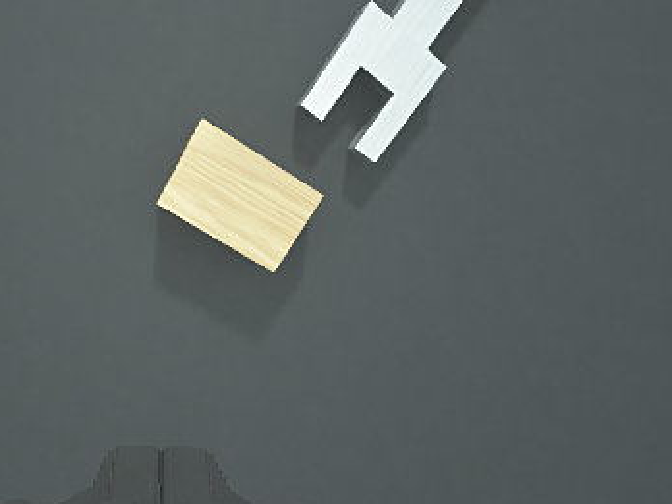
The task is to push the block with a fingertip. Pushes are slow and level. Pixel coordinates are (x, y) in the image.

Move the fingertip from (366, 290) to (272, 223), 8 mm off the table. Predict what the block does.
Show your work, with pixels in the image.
In the image, it goes mostly left.
The center of mass is at (237, 198).
The push's line passes through the center of mass.
Pushing left, through the center of mass, slides it with almost no turn.
Answer: It slides along with almost no turn.
